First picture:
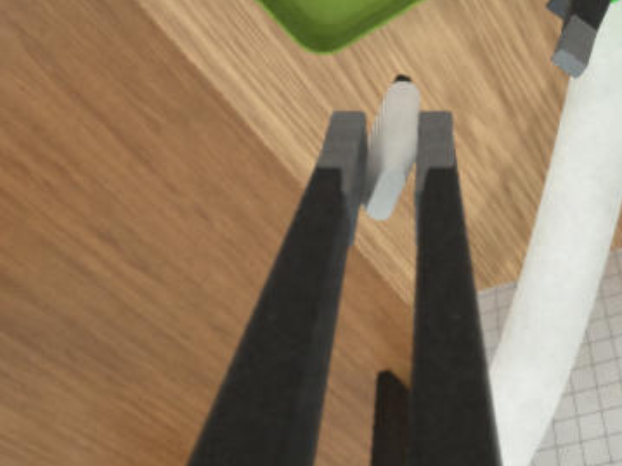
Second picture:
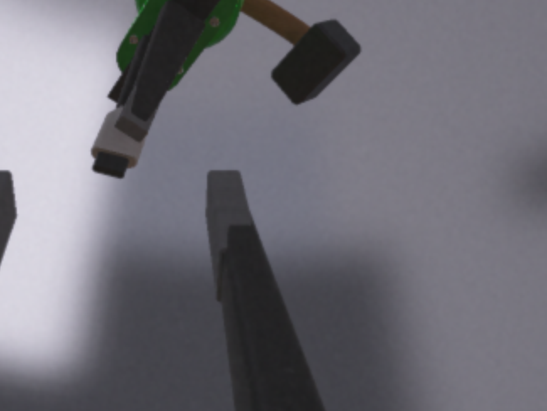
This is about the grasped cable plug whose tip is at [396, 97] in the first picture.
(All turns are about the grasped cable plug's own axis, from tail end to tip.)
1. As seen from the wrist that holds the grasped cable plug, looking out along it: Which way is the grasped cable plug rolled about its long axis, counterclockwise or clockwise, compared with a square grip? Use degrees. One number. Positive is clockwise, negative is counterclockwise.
22
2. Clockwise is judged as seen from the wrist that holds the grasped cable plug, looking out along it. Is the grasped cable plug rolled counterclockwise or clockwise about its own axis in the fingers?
Clockwise
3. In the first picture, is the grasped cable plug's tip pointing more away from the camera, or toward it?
Away
